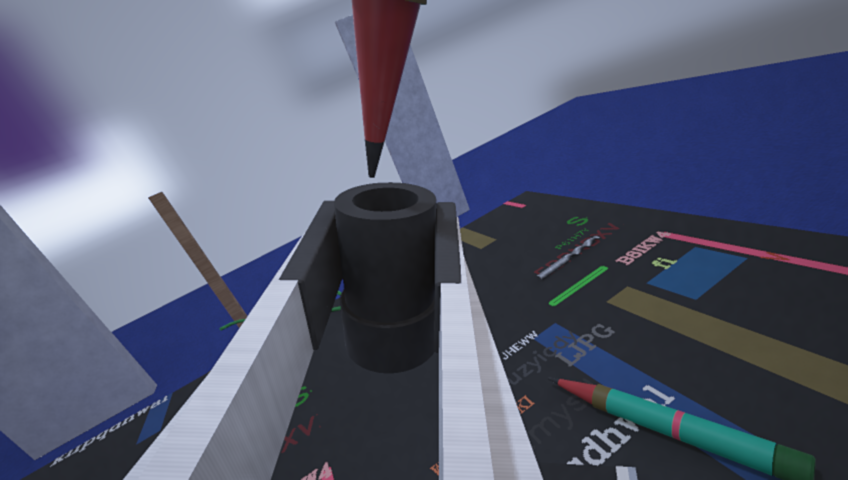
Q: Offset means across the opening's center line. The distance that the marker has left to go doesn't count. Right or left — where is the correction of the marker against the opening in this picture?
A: Right

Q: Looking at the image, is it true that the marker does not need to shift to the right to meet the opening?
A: No

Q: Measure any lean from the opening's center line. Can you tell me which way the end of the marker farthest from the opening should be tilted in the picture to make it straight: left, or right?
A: Left

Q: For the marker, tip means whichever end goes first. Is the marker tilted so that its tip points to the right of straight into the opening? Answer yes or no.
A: no

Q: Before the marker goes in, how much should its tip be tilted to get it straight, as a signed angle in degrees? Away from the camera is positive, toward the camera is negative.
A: -4°

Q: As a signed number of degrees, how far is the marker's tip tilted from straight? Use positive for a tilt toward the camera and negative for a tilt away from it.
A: -4°
